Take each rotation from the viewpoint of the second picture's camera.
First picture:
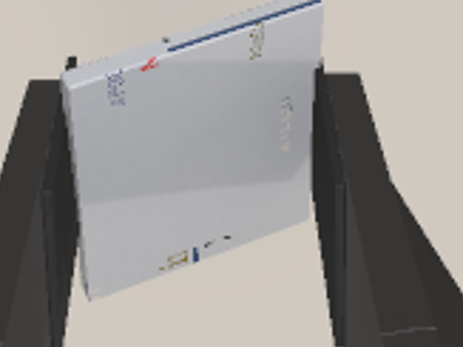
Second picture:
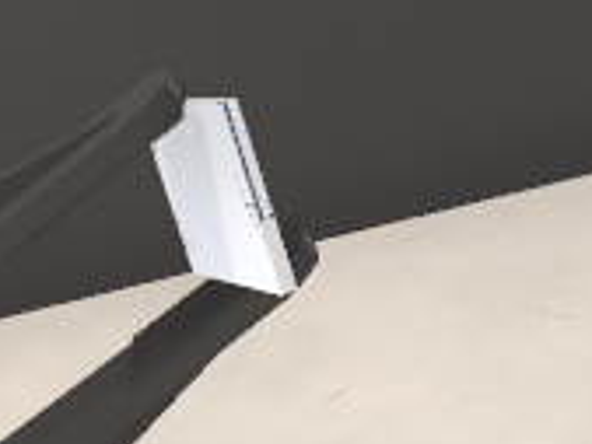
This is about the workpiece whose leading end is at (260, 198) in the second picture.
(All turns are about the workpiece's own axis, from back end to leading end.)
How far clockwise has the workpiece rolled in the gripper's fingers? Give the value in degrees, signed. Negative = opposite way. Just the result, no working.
23

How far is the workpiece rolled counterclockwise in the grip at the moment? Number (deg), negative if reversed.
-23

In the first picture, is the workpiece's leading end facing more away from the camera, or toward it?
away
